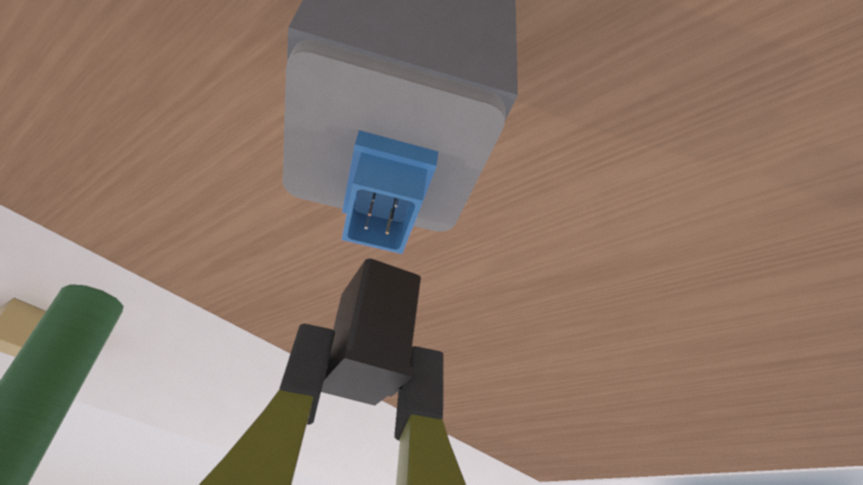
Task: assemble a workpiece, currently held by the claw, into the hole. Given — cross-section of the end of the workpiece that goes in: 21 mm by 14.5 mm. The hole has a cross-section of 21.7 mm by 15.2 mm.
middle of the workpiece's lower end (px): [379, 285]
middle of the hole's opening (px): [379, 221]
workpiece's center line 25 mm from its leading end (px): [361, 381]
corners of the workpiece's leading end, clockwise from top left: [367, 255], [423, 275], [390, 311], [340, 295]
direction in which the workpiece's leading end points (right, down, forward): [0.09, -0.78, 0.61]
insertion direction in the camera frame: [0.09, -0.78, 0.61]
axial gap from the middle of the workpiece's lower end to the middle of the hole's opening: 16.7 mm
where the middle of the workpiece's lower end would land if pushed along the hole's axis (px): [389, 234]

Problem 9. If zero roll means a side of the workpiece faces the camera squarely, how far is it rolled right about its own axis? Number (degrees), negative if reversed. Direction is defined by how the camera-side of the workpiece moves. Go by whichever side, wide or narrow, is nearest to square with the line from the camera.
15

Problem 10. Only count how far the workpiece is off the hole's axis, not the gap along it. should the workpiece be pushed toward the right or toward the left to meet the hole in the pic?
toward the left

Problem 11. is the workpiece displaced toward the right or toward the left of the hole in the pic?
toward the right

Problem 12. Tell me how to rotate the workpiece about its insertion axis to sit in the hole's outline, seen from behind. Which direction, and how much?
Counterclockwise, 11 degrees

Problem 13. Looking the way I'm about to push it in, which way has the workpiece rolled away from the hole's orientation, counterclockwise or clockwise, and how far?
Clockwise, 11°.

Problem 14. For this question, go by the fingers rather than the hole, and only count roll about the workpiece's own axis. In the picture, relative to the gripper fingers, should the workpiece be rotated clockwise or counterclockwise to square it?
It should be rotated counterclockwise.

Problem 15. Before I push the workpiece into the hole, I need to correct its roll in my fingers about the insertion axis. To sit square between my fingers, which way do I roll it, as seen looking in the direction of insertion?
Counterclockwise

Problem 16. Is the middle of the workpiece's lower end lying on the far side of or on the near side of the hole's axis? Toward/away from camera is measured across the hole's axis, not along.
far side

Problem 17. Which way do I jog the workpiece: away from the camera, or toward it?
toward
